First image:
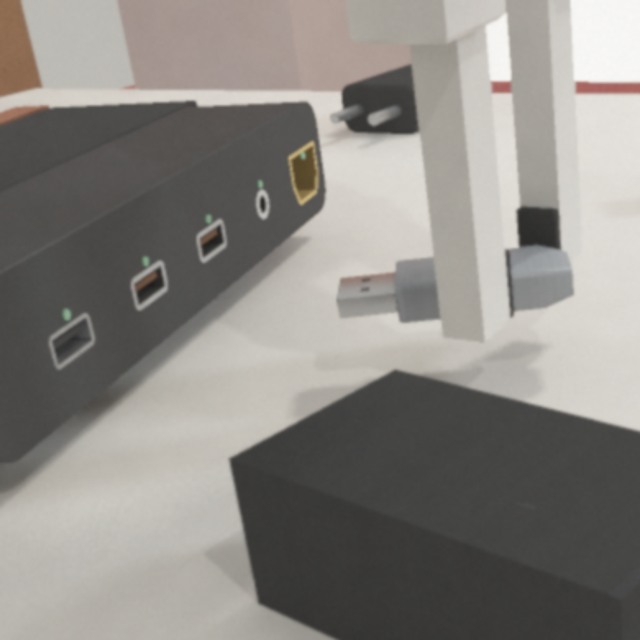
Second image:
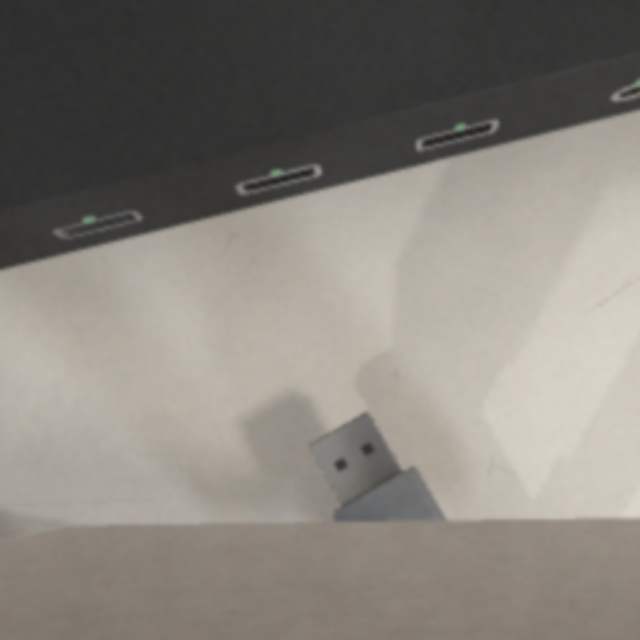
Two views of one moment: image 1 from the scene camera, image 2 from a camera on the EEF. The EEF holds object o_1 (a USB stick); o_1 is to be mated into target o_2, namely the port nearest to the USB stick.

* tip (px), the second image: (339, 428)
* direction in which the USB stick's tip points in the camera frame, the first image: [-0.99, 0.10, 0.03]
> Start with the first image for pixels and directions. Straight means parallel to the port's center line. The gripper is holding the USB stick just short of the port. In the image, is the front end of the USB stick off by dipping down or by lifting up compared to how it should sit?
down
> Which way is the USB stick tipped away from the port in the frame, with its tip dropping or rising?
dropping
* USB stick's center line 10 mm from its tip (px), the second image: (367, 478)
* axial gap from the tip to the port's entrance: 43.5 mm
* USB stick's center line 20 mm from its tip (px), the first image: (436, 287)
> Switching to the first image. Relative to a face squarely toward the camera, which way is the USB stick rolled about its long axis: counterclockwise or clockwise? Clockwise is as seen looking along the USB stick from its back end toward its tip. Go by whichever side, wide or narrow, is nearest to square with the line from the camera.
counterclockwise
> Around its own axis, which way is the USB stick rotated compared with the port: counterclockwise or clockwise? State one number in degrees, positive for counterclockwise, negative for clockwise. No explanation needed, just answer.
2.6
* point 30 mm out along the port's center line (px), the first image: (278, 284)
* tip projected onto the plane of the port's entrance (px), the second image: (275, 185)
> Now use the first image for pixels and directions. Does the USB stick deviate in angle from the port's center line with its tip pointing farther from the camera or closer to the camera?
closer
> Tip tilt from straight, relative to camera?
14.0° toward the camera.
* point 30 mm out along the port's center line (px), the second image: (323, 349)
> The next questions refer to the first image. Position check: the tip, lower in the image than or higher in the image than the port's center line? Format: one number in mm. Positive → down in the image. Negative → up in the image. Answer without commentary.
2.8
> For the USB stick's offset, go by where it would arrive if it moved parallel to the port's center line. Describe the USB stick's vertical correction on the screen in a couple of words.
Move it up
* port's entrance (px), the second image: (279, 179)
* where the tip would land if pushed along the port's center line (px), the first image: (150, 298)
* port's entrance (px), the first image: (149, 285)
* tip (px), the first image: (339, 297)
